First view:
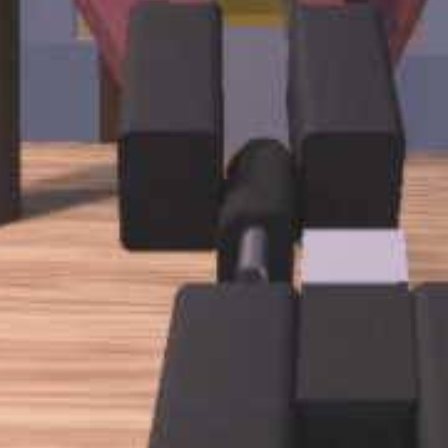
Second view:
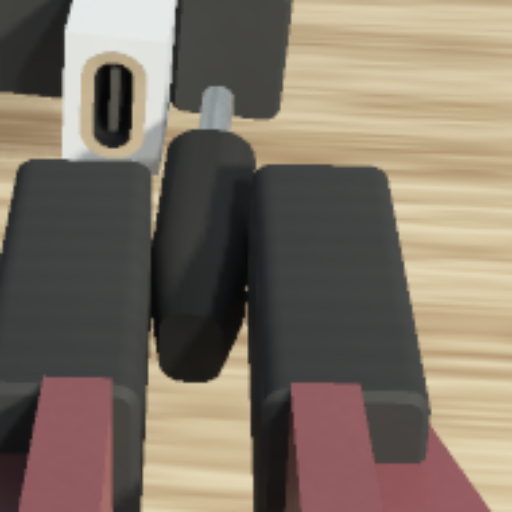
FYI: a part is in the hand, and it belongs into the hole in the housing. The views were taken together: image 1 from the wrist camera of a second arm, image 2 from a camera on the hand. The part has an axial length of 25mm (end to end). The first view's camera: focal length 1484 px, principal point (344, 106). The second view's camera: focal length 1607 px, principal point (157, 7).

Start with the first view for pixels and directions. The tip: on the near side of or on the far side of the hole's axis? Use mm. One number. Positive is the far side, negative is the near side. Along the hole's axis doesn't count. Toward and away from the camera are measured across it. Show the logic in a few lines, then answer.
The first view: tip at (251, 307), hole at (353, 302)
The second view: tip at (217, 123), hole at (113, 105)
Let g be the gap along the axis, d the offset away from the first view's camera, and s the offset to the right in the first view
s ≈ -8.8 mm
In the first view it looks -0.3 mm out along the axis: 0.55 g - 0.84 d - 0.05 s = -0.3
In the second view it looks -0.3 mm out along the axis: 0.63 g + 0.77 d + 0.13 s = -0.3
Solving: g = 0.1 mm, d = 1.0 mm
Answer: 1.0
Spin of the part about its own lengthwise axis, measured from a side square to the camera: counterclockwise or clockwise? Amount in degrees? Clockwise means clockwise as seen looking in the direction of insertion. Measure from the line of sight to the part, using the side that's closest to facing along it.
Clockwise, 3 degrees
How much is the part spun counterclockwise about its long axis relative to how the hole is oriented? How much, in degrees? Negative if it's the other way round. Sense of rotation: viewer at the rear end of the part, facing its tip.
3
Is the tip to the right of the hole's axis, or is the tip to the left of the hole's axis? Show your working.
Tip at (251, 307), hole at (353, 302)
Gap along the axis ≈ 0.1 mm
Pushed straight in, it lands at (250, 308)
Its miss has a component of 102.5 px left
Scale that way ≈ 11.69 px/mm
Offset = 102.5 / 11.69 = 8.8 mm
Answer: Left
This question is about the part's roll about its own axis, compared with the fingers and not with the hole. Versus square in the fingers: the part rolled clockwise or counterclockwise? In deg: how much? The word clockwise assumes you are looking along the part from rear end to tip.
0 degrees
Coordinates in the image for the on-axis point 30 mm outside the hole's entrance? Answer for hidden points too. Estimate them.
(350, 143)
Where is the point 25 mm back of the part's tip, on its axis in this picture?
(264, 170)
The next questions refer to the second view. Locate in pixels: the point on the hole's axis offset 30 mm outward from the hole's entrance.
(57, 376)
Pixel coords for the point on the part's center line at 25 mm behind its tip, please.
(191, 344)
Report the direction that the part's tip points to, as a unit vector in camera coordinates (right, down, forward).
[0.11, -0.56, 0.82]
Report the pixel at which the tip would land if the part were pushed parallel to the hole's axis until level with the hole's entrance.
(217, 122)
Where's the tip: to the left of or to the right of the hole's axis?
Right
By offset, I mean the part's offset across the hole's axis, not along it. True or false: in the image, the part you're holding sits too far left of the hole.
False
